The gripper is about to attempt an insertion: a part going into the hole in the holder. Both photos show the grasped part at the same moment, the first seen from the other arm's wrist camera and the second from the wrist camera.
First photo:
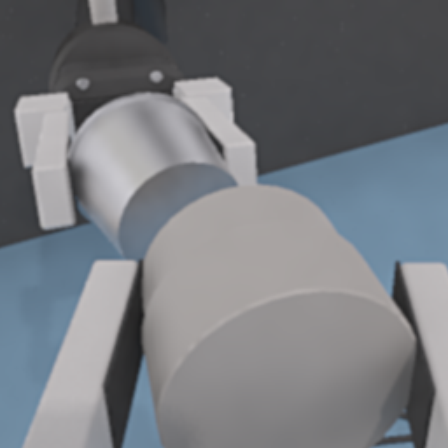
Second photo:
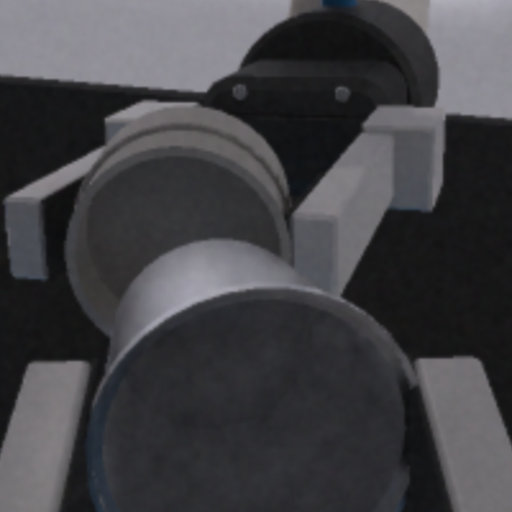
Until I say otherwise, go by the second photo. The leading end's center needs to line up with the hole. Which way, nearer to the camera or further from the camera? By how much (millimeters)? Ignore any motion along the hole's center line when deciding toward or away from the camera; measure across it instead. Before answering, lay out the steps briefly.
The second photo: leading end at (215, 337), hole at (177, 257)
The first photo: leading end at (184, 223), hole at (242, 274)
Let g be the gap along the axis, d the offset away from the second photo's camera, and s the offset to the right in the second photo
s ≈ 9.2 mm
In the second photo it looks 12.9 mm out along the axis: 0.32 g + 0.94 d - 0.07 s = 12.9
In the first photo it looks 18.8 mm out along the axis: 0.63 g - 0.77 d + 0.11 s = 18.8
Solving: g = 32.4 mm, d = 3.4 mm
So: 3.4 mm nearer
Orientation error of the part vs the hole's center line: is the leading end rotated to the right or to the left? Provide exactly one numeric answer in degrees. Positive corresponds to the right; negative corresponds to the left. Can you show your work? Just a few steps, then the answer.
Leading end at (215, 337)
30 mm back along its center line: (246, 418)
If it were straight, that would be at (209, 417)
The difference has a component of 36.6 px to the right
At about 6.69 px/mm, that's 36.6 / 6.69 = 5.5 mm
Its rear end leans asin(5.5 / 30) = 11° that way, so its leading end points to the left
So: -11
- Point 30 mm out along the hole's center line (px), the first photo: (215, 209)
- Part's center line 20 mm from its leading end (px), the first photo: (161, 191)
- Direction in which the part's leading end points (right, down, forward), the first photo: [0.42, 0.43, -0.80]
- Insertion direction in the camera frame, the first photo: [0.25, 0.47, -0.85]
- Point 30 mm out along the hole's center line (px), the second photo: (167, 310)
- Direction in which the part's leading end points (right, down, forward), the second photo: [-0.12, -0.30, 0.95]
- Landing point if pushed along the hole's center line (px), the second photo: (219, 276)
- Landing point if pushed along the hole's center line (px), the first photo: (207, 295)
